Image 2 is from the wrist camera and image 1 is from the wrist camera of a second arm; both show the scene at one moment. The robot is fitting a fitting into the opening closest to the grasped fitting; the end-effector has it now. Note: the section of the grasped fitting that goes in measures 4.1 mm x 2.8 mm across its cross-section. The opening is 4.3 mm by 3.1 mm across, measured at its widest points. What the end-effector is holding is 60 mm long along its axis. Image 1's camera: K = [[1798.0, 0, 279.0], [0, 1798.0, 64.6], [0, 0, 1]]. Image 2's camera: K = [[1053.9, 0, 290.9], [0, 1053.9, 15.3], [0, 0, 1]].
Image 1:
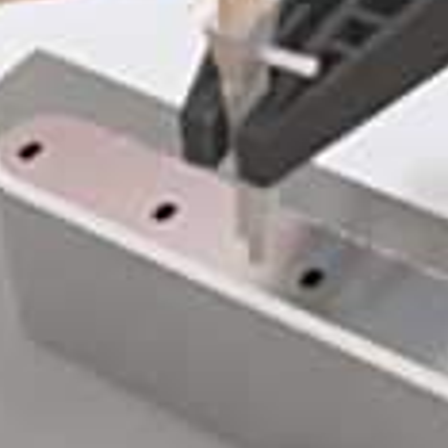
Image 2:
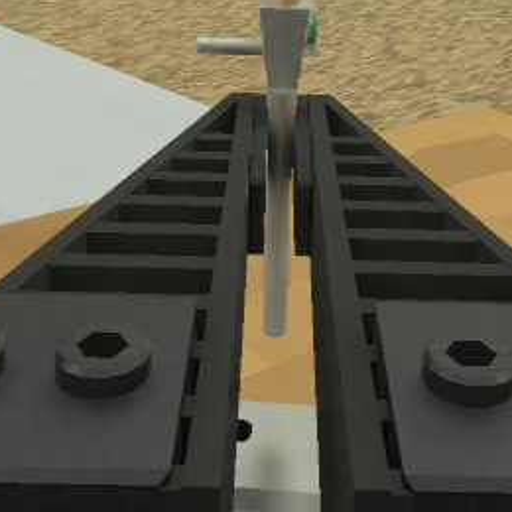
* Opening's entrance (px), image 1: x=311, y=278
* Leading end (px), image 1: x=259, y=254
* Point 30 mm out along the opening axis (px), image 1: x=303, y=114
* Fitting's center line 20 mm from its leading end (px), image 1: x=250, y=142
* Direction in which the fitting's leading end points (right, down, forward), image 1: [0.04, 0.77, 0.63]
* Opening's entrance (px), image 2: x=238, y=430
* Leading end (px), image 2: x=274, y=328
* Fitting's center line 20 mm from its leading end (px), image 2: x=279, y=175
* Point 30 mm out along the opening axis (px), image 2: x=244, y=192
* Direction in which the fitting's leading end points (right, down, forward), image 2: [-0.03, 0.97, 0.25]
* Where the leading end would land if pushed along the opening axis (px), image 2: x=272, y=395
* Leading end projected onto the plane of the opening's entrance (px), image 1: x=262, y=302
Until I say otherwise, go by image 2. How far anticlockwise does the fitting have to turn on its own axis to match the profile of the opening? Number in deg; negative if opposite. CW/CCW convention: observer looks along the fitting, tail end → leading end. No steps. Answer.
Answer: -5
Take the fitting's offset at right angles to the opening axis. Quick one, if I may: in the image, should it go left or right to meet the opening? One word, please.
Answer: left
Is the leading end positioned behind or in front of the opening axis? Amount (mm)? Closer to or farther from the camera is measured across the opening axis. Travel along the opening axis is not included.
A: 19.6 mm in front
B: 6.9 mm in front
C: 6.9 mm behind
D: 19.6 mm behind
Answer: C
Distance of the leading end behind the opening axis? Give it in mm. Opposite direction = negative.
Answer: 6.9
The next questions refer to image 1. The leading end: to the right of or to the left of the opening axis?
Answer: Left
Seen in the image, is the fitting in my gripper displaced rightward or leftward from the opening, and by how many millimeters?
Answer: Leftward, 6.9 mm
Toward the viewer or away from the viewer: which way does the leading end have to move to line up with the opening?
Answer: Away
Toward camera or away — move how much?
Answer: 3.9 mm away from the camera.
